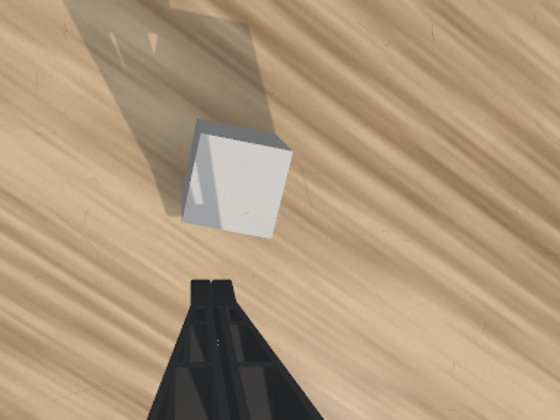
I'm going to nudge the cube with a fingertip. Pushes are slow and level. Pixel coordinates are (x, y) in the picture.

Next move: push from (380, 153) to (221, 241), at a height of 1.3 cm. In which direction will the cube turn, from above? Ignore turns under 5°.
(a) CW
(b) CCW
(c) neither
a
